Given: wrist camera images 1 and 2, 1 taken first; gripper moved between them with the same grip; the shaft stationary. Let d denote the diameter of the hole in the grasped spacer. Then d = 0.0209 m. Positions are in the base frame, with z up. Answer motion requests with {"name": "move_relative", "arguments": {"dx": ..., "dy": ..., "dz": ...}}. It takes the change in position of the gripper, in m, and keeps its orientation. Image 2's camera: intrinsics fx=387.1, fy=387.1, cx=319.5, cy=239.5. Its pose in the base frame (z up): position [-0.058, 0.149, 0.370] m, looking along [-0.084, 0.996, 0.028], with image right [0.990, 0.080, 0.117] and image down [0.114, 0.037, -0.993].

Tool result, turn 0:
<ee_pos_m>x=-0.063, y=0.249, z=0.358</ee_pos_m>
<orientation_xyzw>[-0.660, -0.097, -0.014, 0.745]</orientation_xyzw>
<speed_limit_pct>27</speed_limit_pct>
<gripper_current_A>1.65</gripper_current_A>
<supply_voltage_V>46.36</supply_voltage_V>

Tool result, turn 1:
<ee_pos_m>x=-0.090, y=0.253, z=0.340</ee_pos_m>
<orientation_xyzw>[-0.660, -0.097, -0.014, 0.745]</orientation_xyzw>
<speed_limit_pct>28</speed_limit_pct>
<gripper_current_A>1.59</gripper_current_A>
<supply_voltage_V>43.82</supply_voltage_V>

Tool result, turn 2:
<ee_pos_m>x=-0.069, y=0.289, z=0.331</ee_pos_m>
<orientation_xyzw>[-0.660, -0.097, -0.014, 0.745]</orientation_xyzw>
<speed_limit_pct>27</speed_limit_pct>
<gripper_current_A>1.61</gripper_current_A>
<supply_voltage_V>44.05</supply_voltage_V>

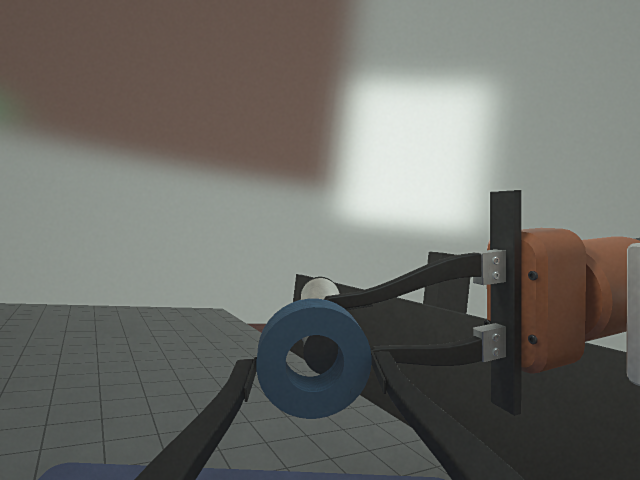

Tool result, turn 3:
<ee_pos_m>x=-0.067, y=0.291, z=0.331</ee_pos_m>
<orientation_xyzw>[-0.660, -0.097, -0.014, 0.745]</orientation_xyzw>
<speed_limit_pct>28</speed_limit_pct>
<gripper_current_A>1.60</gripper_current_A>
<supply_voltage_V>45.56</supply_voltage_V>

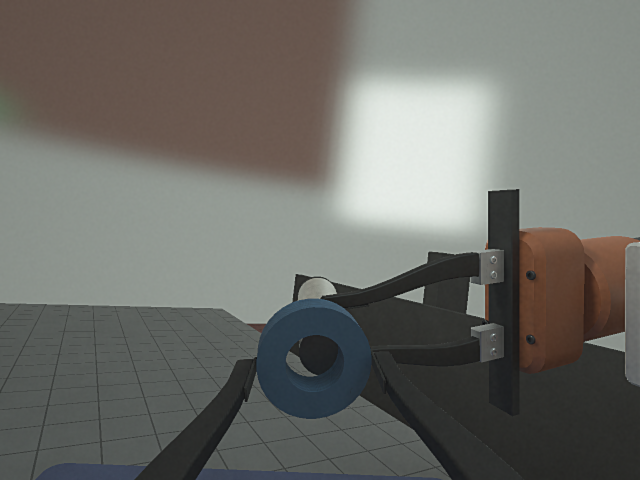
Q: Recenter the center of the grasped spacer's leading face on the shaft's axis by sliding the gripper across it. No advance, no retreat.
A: {"name": "move_relative", "arguments": {"dx": 0.005, "dy": 0.001, "dz": -0.001}}
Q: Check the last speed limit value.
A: 28%
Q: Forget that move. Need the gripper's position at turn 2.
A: x=-0.069, y=0.289, z=0.331
